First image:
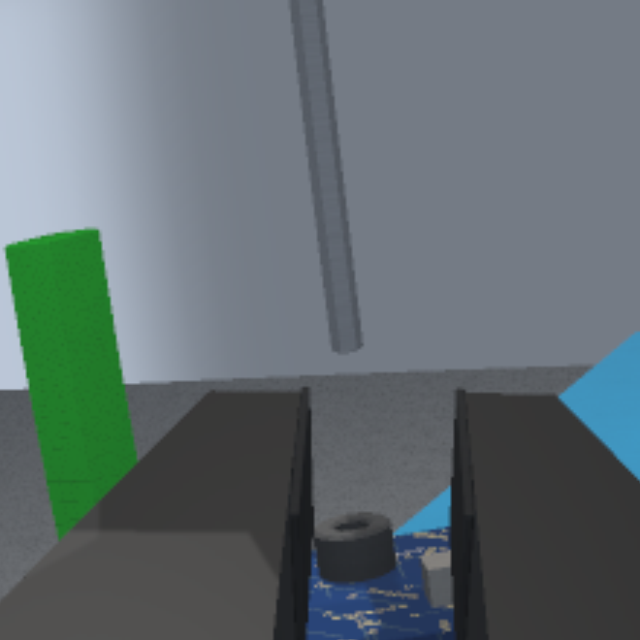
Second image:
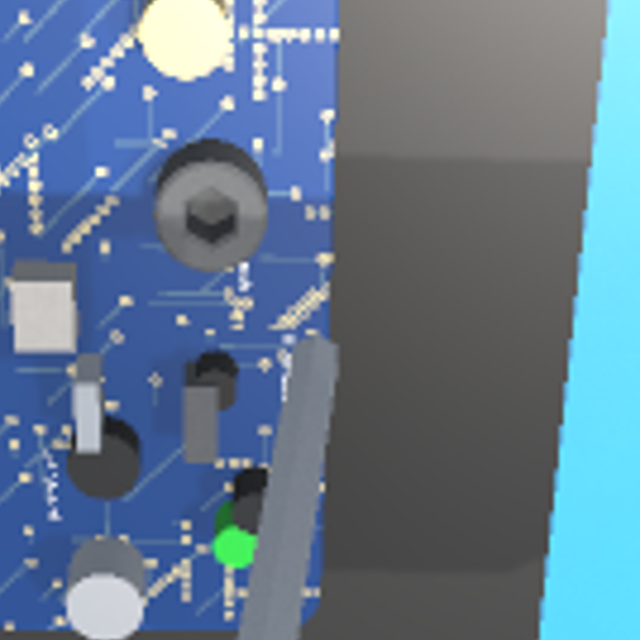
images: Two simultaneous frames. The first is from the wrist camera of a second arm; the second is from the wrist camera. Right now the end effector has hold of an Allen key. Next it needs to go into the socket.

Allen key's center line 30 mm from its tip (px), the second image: (281, 559)
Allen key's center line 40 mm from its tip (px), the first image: (307, 11)
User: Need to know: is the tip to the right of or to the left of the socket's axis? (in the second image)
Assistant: right
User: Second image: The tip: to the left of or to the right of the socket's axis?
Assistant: right
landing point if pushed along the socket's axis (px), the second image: (308, 257)
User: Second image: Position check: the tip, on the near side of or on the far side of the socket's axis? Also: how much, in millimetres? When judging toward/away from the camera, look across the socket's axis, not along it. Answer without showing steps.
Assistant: far side, 3.3 mm
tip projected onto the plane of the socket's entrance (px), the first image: (368, 501)
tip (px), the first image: (347, 349)
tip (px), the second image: (315, 356)
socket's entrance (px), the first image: (351, 524)
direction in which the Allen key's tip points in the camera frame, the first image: [0.10, 0.93, 0.36]
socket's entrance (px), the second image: (210, 219)
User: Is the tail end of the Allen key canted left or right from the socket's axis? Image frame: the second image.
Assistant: left
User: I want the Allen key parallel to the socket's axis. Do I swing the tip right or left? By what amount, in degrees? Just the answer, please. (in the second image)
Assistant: left, 6 deg
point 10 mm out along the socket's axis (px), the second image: (209, 267)
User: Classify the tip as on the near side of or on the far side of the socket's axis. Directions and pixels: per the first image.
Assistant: far side
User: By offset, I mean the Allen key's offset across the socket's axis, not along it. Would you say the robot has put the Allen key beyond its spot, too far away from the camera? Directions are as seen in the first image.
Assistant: Yes
